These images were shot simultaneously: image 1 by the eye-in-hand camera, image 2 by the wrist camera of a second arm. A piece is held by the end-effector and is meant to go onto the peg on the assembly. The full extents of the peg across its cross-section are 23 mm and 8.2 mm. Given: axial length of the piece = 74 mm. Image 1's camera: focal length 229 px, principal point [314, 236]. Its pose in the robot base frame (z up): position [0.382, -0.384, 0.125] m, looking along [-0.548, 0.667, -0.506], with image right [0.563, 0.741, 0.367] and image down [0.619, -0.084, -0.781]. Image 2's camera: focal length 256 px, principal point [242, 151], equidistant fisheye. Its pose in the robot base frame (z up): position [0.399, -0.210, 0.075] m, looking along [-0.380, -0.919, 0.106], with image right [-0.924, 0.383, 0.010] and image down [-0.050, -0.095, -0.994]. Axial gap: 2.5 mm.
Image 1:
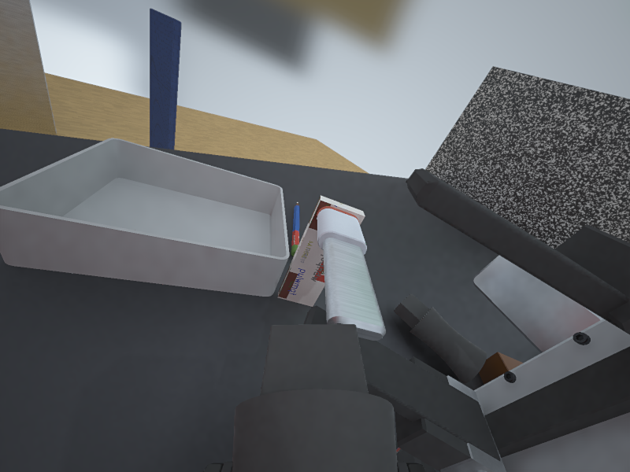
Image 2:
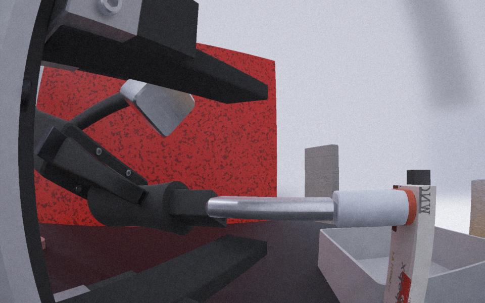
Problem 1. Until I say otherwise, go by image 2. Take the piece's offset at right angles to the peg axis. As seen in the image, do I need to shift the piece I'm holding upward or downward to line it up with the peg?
upward
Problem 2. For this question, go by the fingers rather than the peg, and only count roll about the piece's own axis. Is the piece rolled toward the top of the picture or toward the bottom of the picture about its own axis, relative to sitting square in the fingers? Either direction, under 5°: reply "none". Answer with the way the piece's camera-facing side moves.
none
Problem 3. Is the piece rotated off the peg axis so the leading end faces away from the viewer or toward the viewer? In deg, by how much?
1° away
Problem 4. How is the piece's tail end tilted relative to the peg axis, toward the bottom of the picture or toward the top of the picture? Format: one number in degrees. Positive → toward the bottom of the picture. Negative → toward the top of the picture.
2
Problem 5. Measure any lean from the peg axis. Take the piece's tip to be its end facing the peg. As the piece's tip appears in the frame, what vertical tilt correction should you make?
Tip tilted down
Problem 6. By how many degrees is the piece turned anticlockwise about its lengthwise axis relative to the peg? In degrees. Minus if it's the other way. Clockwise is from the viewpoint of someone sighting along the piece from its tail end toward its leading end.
22
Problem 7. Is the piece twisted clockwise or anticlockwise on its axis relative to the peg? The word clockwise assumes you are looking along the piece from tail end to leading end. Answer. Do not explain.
anticlockwise
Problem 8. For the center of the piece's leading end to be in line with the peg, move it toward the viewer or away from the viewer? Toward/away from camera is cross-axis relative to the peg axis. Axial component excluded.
toward
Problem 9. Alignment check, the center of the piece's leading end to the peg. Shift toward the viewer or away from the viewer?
toward
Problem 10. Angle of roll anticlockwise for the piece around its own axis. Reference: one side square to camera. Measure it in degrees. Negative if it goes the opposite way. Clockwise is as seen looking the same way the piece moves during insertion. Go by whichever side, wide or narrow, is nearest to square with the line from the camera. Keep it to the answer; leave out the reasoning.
15
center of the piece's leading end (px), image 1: [313, 335]
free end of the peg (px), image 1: [357, 332]
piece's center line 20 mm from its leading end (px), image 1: [314, 403]
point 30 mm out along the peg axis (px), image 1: [376, 441]
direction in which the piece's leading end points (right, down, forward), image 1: [-0.01, -0.58, 0.82]
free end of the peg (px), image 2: [213, 205]
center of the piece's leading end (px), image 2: [220, 210]
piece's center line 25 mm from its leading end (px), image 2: [176, 208]
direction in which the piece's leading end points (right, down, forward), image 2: [0.97, -0.04, -0.22]
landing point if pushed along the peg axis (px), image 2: [224, 210]
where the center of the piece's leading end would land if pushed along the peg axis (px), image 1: [313, 329]
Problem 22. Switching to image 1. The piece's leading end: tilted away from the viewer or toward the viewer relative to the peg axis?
toward
